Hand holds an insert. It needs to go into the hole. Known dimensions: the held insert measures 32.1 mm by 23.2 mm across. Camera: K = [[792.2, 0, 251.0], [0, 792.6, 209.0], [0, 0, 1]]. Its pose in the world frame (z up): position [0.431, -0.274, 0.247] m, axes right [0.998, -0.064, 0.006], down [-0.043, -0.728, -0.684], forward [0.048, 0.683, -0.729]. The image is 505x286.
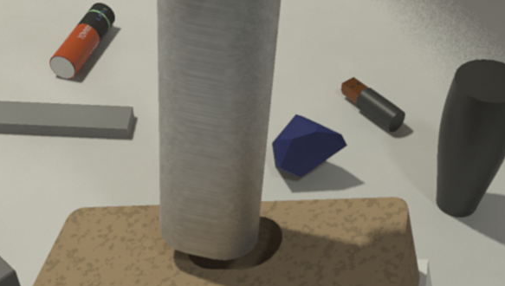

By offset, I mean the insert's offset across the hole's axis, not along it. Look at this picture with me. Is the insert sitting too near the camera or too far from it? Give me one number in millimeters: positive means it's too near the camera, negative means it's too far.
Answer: -3.6 mm
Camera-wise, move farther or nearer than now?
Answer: Nearer
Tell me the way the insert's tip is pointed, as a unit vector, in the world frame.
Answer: [-0.07, -0.08, -0.99]
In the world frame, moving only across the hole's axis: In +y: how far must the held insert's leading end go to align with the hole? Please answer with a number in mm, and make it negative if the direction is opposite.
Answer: -2.0
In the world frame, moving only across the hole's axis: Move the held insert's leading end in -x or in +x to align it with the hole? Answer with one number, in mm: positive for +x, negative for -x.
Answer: 6.8
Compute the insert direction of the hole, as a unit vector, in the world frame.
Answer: [0.25, -0.07, -0.96]
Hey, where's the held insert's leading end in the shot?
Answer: [209, 231]
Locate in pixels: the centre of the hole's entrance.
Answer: [234, 242]
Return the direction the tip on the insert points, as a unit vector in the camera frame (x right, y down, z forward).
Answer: [-0.07, 0.74, 0.66]
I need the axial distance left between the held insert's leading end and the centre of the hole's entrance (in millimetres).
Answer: 5.2
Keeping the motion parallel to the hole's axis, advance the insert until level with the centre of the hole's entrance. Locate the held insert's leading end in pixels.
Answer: [213, 242]
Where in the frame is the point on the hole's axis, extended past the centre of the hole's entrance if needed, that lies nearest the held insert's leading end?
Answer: [230, 231]
